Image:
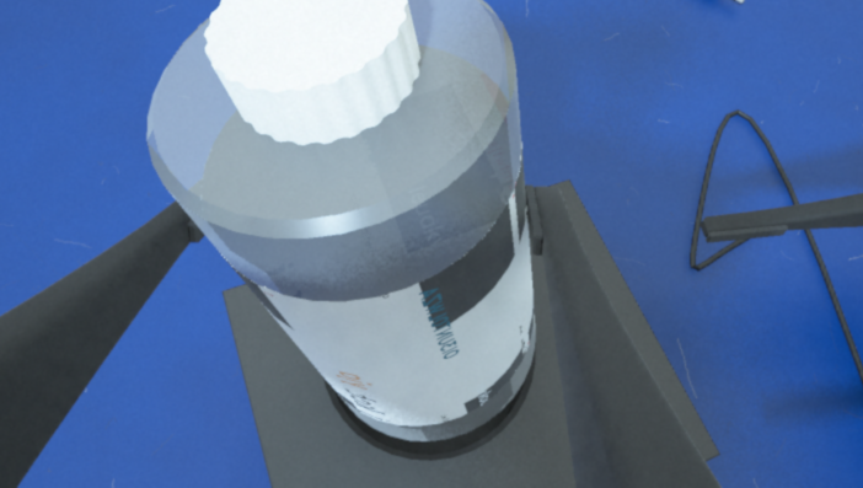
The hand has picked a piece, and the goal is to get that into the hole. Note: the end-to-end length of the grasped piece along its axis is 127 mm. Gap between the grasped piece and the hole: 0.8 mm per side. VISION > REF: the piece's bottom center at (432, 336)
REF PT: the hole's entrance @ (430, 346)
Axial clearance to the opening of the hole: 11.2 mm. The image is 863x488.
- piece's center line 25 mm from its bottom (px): (418, 301)
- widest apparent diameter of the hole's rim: 202 px
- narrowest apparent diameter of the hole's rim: 197 px
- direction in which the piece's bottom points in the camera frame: [0.10, 0.57, 0.82]
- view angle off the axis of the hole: 17°
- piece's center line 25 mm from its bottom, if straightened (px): (436, 308)
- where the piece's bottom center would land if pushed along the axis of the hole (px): (431, 347)
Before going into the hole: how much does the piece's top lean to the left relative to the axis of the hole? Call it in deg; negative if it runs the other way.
12
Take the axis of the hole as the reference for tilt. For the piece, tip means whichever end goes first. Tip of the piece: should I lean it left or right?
Left.
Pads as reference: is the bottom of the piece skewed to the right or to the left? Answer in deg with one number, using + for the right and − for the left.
8
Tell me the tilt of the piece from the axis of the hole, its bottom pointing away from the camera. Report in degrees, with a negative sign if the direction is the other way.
-4
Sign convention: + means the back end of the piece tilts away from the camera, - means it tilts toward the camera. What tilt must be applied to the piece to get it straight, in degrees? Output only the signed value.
-4
